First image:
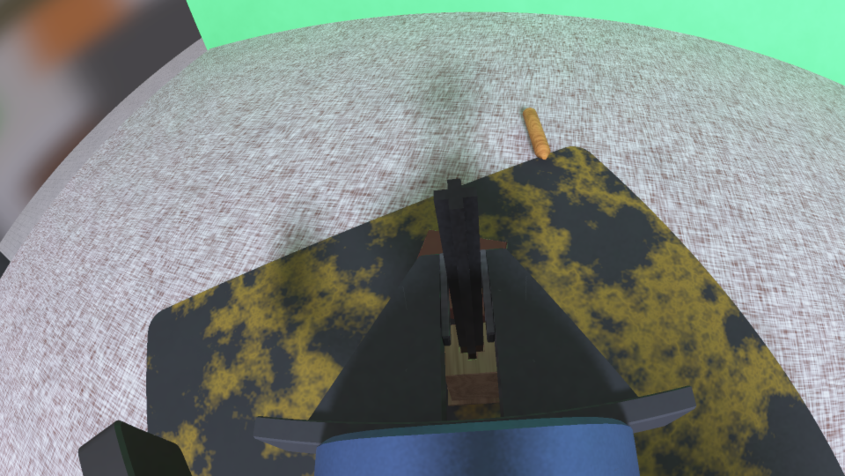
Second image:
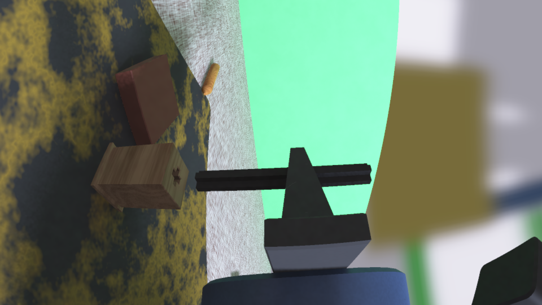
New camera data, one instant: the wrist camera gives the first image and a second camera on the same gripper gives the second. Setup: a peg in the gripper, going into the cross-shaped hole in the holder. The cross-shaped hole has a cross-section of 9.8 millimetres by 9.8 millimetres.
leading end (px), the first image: [471, 342]
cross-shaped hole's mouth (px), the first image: [471, 348]
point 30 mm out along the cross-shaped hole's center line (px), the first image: [468, 315]
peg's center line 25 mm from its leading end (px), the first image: [468, 312]
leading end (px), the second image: [198, 181]
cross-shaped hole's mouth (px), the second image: [176, 176]
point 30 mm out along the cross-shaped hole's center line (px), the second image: [235, 175]
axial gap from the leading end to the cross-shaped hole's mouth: 12 mm
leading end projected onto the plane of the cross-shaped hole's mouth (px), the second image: [175, 181]
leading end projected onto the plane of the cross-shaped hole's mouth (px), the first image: [472, 354]
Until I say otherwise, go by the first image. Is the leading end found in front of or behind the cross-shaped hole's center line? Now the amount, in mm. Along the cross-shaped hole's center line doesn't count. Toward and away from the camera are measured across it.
3 mm in front
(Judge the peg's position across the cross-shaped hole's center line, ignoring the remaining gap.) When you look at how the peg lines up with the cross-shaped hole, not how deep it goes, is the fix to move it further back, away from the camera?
Yes
